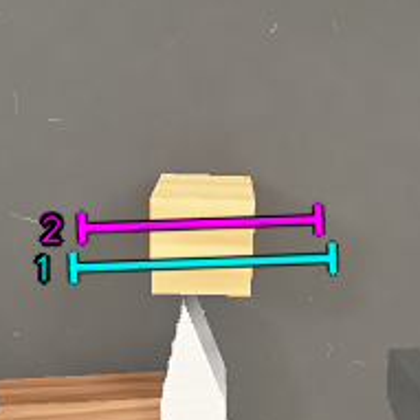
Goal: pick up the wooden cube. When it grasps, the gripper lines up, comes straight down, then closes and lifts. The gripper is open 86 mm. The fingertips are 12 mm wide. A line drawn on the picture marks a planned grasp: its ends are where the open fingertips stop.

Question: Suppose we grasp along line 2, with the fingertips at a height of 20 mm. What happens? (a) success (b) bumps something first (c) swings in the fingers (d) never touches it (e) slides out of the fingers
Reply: a
